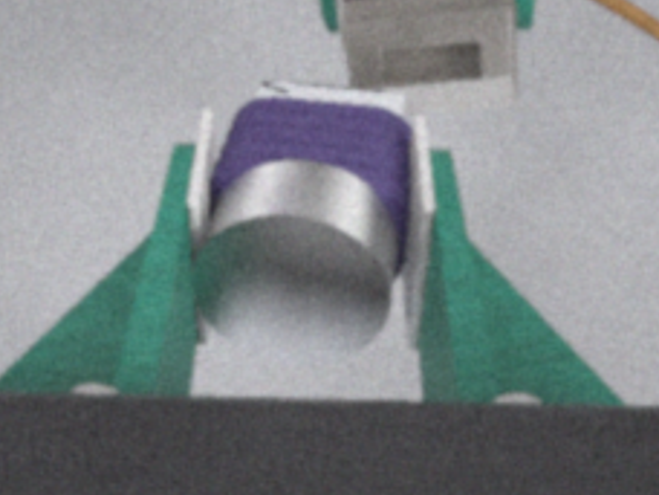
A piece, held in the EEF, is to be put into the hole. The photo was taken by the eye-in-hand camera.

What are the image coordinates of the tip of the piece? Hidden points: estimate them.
x=336, y=102

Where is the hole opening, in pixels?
x=431, y=65

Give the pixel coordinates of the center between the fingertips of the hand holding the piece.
x=311, y=183

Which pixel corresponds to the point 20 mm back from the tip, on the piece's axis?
x=319, y=173

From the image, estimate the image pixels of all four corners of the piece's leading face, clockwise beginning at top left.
x=293, y=82, x=380, y=90, x=378, y=121, x=292, y=113

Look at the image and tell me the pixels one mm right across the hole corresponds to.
6.9

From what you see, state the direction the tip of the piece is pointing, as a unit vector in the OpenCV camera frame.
[0.12, -0.56, 0.82]

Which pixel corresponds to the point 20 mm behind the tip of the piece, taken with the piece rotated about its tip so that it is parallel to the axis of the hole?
x=333, y=181

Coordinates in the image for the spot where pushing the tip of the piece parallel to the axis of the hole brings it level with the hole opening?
x=336, y=98

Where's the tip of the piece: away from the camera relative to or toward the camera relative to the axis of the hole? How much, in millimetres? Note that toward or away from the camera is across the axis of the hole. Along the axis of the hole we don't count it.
4.7 mm away

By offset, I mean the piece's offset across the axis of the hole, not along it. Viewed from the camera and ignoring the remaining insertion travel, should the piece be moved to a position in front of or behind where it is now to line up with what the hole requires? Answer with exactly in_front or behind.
in_front

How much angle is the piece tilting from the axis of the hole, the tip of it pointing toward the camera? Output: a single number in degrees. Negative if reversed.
-4

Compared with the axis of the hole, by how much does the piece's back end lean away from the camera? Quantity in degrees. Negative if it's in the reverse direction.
-4

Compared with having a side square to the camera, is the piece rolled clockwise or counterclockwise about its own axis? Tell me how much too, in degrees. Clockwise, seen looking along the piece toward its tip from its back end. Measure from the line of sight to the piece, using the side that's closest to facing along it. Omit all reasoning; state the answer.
9 degrees counterclockwise

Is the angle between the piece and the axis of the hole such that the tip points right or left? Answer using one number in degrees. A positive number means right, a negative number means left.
5

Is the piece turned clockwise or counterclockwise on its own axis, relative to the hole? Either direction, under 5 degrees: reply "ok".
Clockwise

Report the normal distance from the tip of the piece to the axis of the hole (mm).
15.0
